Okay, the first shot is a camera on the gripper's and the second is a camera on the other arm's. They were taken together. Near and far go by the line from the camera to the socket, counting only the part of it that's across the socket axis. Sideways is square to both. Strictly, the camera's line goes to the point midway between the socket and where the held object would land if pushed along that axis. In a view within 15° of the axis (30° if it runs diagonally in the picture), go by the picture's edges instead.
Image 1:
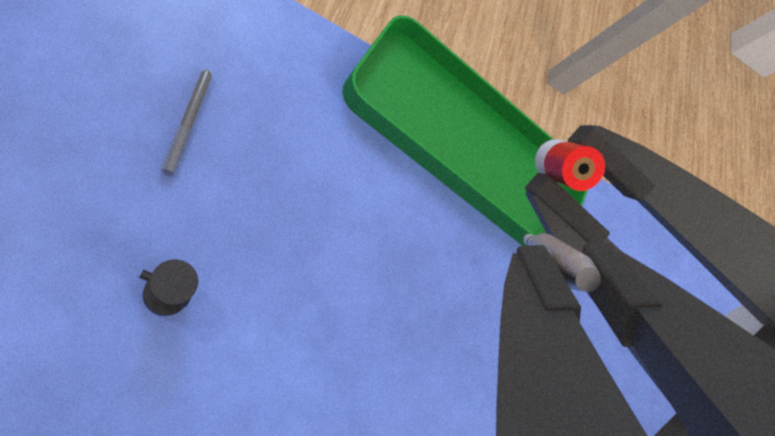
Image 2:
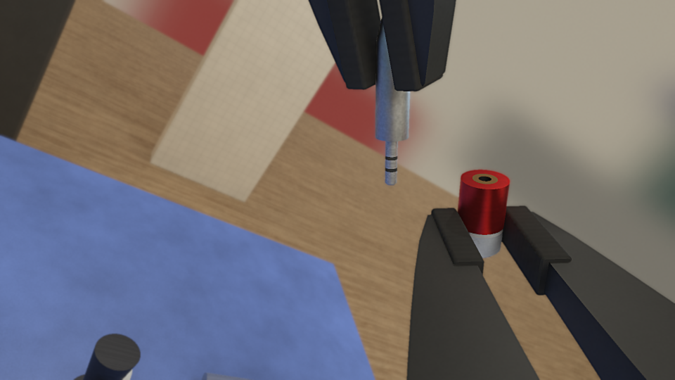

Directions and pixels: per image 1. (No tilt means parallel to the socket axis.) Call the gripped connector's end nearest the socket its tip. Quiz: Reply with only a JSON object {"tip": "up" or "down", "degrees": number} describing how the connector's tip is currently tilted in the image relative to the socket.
{"tip": "down", "degrees": 2}
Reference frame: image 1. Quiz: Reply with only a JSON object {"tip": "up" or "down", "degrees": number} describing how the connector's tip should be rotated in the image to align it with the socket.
{"tip": "up", "degrees": 2}
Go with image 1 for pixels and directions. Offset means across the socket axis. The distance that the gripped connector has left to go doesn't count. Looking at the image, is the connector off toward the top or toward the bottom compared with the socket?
It's off toward the bottom of the image.
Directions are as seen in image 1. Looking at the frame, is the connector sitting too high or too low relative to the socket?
Too low
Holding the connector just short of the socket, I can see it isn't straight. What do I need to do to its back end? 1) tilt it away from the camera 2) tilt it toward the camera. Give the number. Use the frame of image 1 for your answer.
1
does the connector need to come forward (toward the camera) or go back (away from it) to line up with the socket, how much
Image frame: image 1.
back, 5.0 mm
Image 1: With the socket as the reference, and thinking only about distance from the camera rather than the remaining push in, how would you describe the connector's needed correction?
Further from the camera
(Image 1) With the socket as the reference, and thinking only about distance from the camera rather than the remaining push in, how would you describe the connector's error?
Closer to the camera than the target
